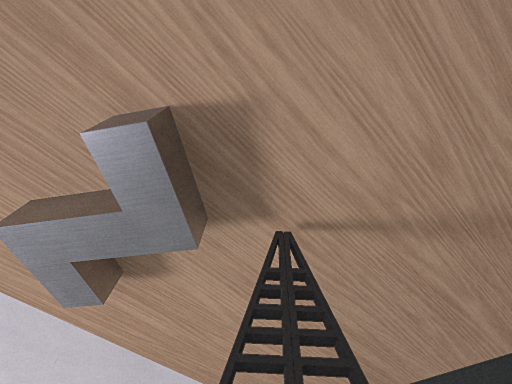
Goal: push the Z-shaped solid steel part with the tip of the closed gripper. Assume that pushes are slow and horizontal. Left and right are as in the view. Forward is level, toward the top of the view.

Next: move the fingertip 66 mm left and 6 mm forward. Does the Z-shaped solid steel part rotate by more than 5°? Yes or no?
No
